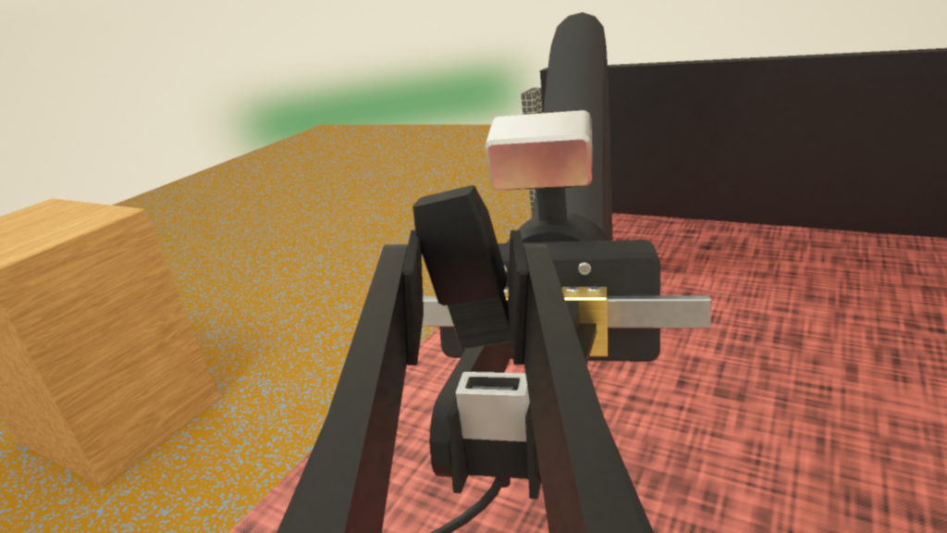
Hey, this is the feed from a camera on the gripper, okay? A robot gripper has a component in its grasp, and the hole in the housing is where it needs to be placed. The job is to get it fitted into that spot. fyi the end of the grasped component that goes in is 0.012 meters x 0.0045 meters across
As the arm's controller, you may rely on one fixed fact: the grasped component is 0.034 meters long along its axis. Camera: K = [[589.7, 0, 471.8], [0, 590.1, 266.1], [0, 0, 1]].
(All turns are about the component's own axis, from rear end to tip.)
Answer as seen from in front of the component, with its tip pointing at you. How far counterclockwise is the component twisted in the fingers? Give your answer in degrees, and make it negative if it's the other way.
+11.3
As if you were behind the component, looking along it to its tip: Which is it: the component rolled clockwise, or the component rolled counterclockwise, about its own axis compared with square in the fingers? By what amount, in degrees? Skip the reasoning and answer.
11.3 deg clockwise
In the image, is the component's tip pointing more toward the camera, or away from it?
Away
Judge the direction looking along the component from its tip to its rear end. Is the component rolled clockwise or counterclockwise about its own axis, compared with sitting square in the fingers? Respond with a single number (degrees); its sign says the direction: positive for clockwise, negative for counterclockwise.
-11.3
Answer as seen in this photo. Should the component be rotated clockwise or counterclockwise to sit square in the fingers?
Counterclockwise
